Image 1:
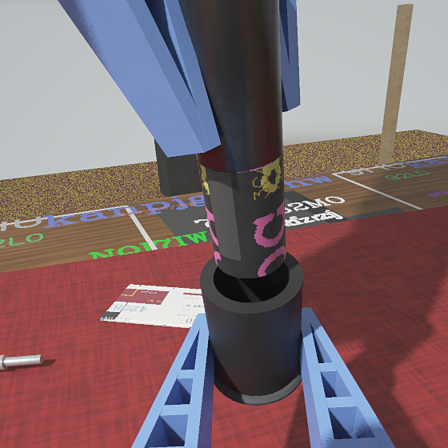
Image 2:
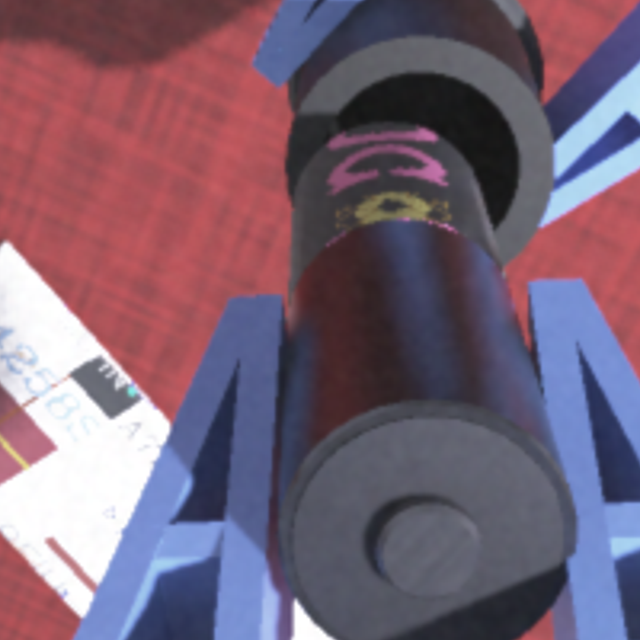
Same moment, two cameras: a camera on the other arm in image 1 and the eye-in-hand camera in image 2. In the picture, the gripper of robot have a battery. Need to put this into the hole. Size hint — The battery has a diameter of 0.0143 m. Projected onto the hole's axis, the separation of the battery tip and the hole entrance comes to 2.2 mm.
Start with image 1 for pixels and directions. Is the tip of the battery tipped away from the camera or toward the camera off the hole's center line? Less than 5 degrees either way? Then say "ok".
ok

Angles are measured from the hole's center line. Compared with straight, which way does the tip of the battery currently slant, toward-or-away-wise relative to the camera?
Away from the camera

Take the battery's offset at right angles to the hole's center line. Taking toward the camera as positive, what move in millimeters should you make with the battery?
3.7 mm

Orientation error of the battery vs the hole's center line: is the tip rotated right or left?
right

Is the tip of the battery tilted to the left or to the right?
The tip is tilted to the right.
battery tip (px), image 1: x=250, y=255
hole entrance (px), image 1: x=251, y=275
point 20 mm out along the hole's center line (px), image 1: x=245, y=186
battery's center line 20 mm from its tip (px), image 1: x=241, y=165
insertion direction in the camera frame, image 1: [0.06, 0.72, 0.69]
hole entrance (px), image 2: x=420, y=168
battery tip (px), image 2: x=387, y=212
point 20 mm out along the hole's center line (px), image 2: x=425, y=258
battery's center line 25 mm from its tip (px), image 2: x=403, y=339
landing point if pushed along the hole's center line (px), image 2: x=387, y=203
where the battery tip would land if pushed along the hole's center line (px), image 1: x=251, y=263

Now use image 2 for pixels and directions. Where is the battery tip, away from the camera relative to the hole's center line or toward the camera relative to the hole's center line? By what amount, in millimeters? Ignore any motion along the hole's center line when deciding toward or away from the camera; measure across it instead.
2.7 mm away

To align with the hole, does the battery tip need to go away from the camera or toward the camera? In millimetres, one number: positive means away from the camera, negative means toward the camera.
-2.7
